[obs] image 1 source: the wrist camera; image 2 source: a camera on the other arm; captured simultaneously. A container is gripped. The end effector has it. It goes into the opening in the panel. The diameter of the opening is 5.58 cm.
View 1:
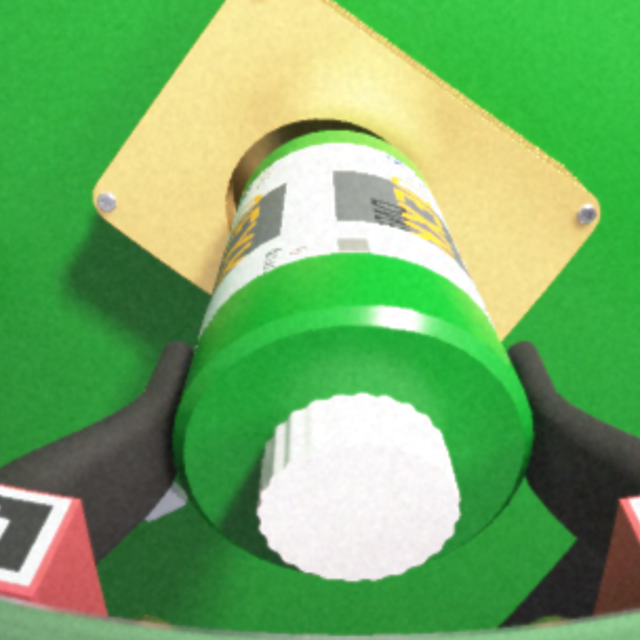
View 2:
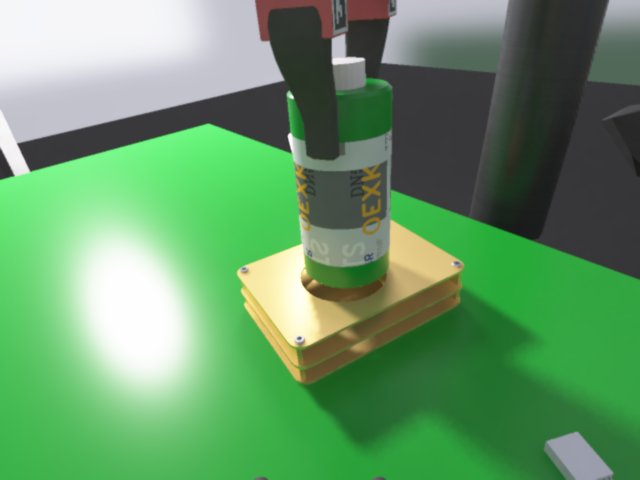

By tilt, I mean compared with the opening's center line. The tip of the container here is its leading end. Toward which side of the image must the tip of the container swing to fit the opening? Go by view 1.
Right

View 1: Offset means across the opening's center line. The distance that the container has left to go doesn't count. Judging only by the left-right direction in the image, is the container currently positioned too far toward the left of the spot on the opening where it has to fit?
No

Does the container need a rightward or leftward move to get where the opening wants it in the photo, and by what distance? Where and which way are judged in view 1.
Leftward, 4.1 mm

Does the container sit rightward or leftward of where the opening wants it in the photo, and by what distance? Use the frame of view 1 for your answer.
Rightward, 4.1 mm
